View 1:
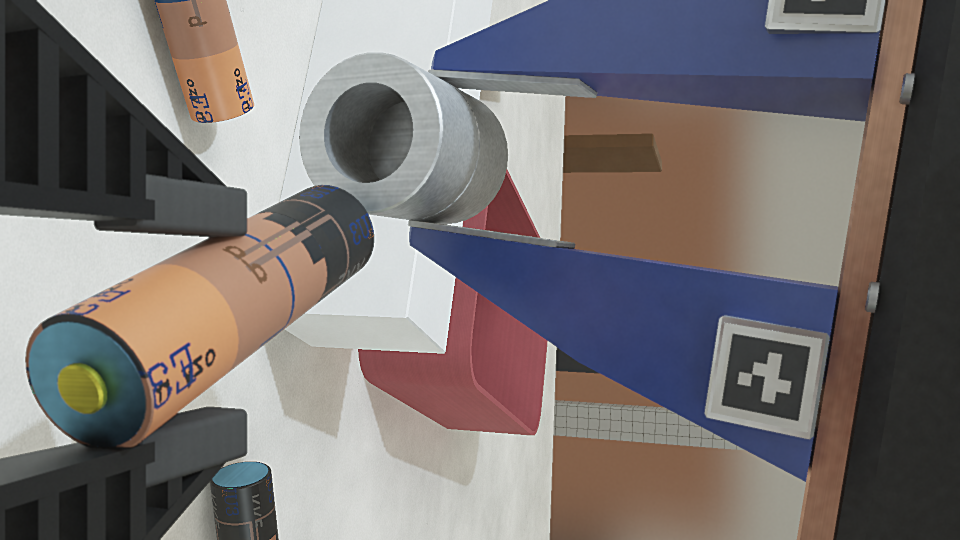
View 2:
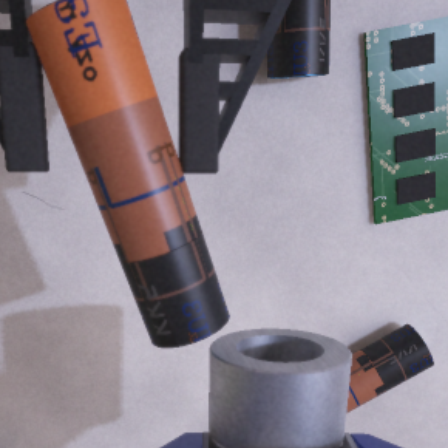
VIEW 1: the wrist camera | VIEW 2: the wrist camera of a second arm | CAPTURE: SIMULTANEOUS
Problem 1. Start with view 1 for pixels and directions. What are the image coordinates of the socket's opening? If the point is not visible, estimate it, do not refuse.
(367,132)

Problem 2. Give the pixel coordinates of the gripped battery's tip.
(330,231)

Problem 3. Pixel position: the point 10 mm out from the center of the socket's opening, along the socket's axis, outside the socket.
(340,123)

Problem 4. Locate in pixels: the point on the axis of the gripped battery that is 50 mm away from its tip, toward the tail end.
(164,336)

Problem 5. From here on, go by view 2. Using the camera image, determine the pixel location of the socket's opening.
(279,347)

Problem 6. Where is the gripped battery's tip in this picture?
(190,329)

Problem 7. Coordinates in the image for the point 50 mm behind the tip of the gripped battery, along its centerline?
(105,93)

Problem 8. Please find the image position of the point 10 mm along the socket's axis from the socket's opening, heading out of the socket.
(282,302)

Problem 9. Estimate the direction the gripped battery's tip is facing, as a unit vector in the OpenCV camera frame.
[0.31, 0.87, 0.39]

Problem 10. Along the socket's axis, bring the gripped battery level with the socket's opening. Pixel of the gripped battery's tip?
(190,341)

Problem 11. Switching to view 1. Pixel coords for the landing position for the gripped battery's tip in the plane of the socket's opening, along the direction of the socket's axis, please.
(338,232)

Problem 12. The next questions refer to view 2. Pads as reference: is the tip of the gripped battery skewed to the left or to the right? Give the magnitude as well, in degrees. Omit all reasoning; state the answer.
right, 19.1°

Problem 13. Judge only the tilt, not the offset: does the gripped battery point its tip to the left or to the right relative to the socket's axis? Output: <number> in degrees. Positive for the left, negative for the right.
-18.2

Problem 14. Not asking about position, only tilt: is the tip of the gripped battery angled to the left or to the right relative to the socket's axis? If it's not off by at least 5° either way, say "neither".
right

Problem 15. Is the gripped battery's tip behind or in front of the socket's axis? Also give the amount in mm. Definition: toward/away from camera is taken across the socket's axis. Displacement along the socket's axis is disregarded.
behind, 2 mm

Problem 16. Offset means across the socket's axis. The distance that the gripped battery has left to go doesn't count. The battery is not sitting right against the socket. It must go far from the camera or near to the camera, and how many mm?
Near to the camera, by 2 mm.

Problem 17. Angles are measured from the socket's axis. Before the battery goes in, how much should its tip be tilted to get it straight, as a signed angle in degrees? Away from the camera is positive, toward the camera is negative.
-6.5°

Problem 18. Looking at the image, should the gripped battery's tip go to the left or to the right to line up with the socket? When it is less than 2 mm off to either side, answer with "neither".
right

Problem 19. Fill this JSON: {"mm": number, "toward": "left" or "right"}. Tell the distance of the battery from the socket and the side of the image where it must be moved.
{"mm": 20, "toward": "right"}
